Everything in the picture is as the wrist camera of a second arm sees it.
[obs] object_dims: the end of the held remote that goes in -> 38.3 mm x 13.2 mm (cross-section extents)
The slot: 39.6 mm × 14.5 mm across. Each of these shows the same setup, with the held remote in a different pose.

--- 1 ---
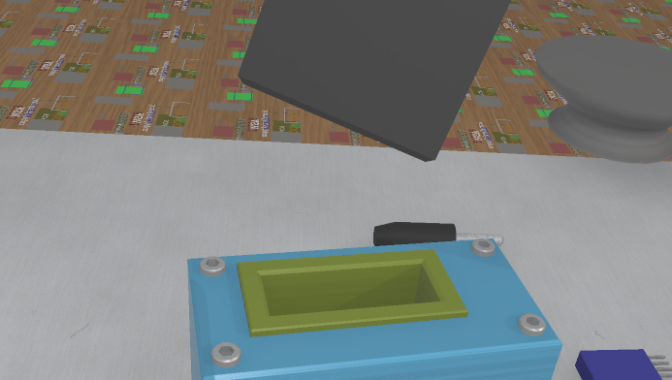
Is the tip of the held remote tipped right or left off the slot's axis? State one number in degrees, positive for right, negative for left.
-16.7

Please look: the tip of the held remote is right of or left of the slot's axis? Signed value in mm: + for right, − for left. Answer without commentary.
-6

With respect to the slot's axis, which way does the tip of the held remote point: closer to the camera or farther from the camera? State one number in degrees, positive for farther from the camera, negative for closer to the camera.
-13.1
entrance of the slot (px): [350, 285]
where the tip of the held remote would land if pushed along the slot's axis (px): [320, 306]
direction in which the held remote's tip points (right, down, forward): [-0.38, 0.85, 0.35]

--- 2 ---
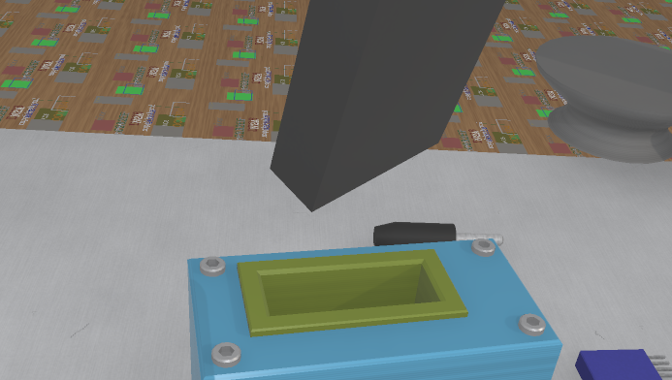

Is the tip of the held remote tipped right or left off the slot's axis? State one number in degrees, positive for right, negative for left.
-9.8

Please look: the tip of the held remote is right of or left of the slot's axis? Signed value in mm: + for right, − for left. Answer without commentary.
-2

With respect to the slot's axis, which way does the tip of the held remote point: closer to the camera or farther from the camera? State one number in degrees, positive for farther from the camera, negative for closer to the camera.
16.0
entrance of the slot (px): [350, 285]
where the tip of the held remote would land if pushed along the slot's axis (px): [344, 270]
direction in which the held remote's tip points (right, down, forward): [-0.24, 0.60, 0.76]

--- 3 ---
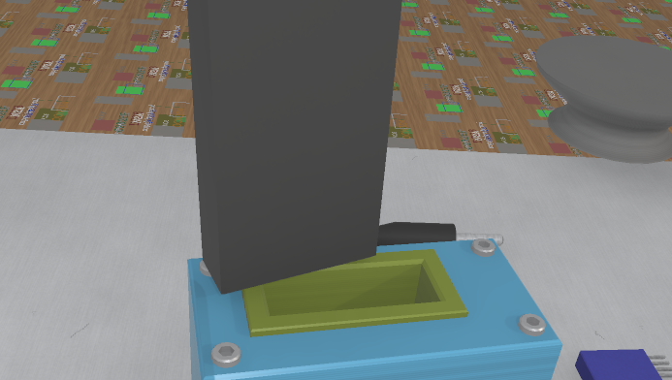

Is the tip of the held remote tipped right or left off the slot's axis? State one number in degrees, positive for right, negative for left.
1.7

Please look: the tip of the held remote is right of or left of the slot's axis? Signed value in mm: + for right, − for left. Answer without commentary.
-14

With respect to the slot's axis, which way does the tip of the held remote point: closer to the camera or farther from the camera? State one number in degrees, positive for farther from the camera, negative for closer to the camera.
0.7
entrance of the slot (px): [350, 285]
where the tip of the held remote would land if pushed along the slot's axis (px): [290, 266]
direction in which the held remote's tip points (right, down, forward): [-0.06, 0.81, 0.58]

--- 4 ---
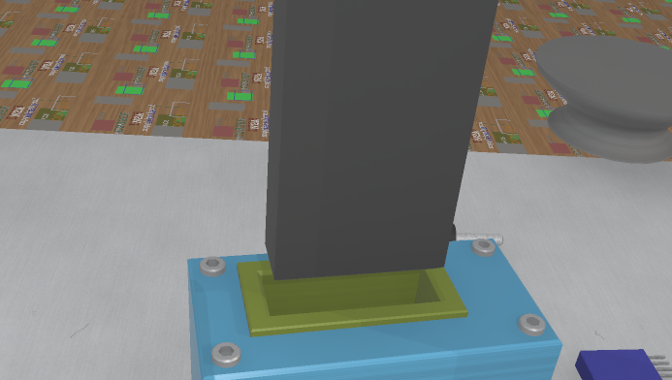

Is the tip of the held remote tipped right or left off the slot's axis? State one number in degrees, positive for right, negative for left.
0.0

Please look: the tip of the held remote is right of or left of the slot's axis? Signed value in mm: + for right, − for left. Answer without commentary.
0

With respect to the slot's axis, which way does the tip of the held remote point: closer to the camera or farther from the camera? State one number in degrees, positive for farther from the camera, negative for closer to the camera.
0.0
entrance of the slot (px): [350, 285]
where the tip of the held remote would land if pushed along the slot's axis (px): [350, 285]
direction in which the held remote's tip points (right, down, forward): [-0.09, 0.82, 0.57]

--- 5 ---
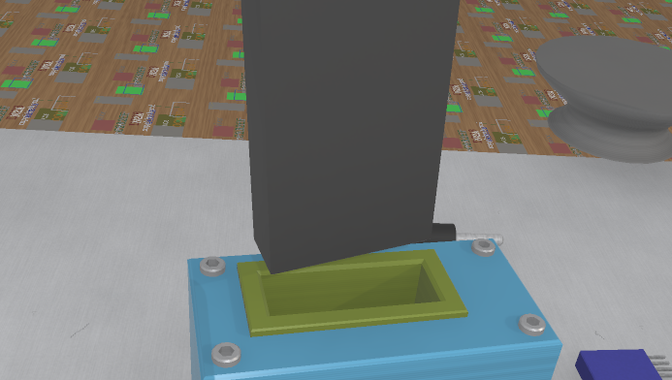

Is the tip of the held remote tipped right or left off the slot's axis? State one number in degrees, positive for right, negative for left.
3.2

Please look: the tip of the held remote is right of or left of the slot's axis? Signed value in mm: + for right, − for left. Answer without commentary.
-3

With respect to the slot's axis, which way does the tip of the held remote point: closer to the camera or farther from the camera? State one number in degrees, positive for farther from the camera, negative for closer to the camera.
2.9
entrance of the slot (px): [350, 285]
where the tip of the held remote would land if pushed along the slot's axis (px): [339, 271]
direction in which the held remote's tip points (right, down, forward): [-0.03, 0.79, 0.61]

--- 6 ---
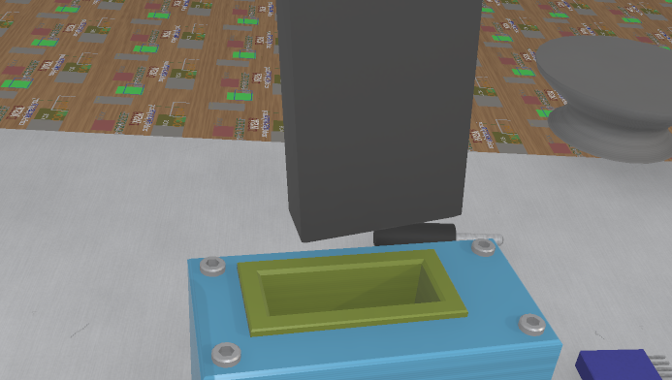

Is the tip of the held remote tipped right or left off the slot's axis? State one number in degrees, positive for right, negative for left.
5.4

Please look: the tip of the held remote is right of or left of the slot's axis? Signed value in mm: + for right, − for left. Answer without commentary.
4

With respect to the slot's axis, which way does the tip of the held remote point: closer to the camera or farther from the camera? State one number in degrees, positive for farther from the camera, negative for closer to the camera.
1.8
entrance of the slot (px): [350, 285]
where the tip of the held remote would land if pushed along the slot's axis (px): [369, 255]
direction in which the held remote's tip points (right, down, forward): [0.00, 0.81, 0.59]
